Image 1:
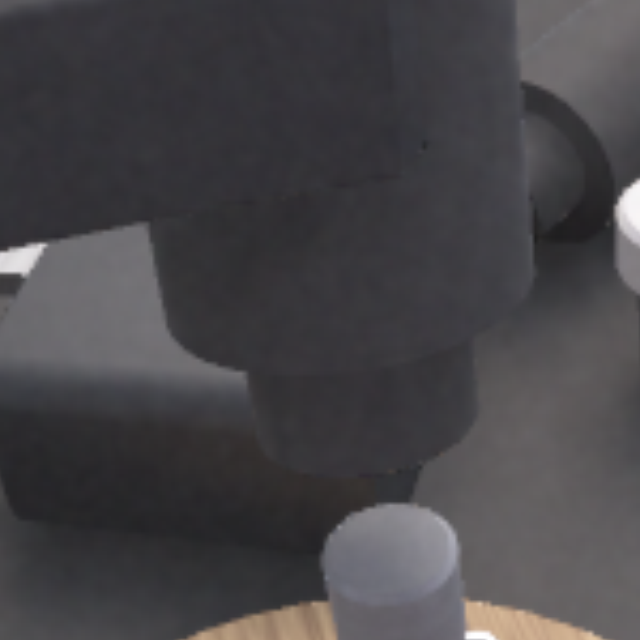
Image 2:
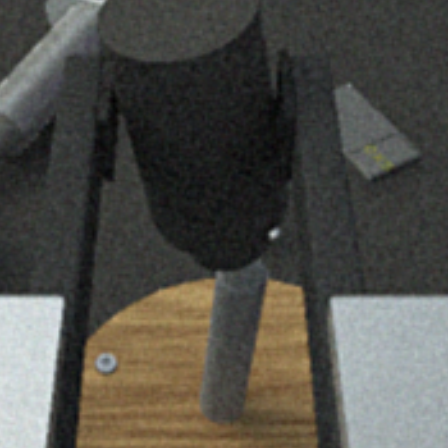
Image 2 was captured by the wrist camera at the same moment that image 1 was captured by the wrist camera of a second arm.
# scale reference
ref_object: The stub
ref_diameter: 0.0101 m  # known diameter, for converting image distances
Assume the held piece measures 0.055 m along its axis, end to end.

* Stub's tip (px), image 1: (389, 548)
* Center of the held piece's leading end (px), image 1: (367, 420)
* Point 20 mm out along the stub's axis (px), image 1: (359, 343)
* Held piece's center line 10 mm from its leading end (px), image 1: (350, 294)
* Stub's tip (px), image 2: (243, 271)
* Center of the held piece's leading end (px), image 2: (228, 238)
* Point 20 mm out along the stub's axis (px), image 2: (254, 203)
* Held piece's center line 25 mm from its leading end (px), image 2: (207, 145)
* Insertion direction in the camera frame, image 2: [-0.07, 0.75, 0.65]
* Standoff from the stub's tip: 9.6 mm
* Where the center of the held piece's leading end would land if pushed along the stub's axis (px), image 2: (224, 270)
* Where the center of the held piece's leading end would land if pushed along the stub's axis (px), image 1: (381, 512)
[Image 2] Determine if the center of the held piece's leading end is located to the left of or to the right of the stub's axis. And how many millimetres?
3.6 mm left
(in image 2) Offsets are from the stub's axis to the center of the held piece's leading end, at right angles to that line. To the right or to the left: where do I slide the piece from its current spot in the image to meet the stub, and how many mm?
To the right, 3.6 mm
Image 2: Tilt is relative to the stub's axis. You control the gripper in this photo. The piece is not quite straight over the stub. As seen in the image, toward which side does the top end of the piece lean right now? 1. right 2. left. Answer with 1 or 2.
2
